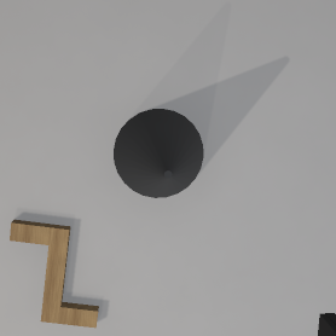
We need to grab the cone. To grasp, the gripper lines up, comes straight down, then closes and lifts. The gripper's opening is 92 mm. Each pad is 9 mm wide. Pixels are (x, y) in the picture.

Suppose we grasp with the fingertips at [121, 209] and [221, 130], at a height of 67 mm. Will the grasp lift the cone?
Yes.
